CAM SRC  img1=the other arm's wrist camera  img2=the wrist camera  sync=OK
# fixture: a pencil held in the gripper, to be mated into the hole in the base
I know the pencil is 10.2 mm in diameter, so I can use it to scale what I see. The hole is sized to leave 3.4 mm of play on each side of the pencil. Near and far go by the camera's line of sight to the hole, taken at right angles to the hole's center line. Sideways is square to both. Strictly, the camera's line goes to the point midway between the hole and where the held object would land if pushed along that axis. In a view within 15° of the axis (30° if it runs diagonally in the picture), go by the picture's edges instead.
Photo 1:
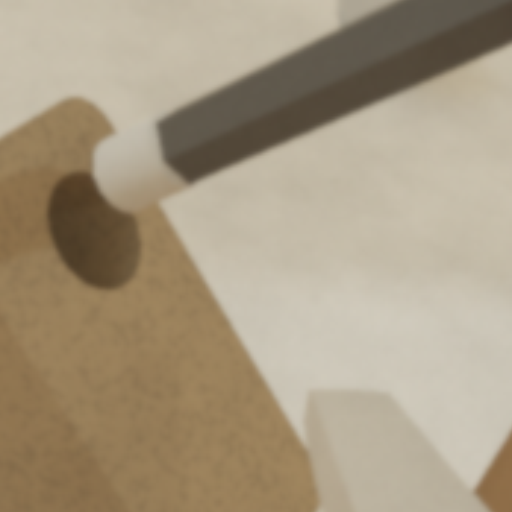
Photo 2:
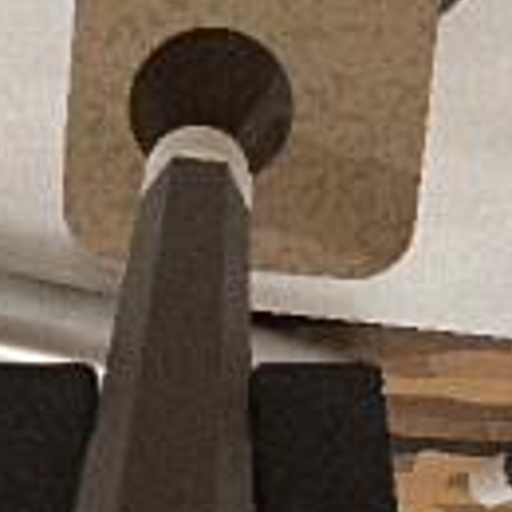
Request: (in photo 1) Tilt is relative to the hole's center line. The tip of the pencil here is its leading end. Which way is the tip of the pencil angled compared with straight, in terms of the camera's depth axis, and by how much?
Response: Toward the camera, 3°
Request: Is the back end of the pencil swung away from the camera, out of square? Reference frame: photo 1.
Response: Yes
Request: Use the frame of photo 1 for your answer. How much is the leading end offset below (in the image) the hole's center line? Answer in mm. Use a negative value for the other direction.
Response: -5
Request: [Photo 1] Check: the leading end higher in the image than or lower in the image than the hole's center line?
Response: higher
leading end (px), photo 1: (116, 178)
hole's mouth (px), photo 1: (95, 230)
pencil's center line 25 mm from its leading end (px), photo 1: (268, 106)
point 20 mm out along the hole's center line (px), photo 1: (204, 180)
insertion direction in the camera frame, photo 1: [-0.69, 0.26, 0.68]
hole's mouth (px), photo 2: (210, 107)
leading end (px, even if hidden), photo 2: (197, 173)
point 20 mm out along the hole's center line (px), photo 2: (215, 160)
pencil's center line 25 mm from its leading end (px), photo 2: (190, 246)
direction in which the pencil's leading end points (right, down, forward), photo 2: [0.06, -0.16, 0.99]
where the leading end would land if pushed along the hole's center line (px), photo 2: (196, 154)
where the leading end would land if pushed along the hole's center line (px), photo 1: (80, 195)
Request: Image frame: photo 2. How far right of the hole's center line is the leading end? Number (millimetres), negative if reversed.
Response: -1
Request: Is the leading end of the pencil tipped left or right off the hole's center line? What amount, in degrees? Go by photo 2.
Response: right, 2°
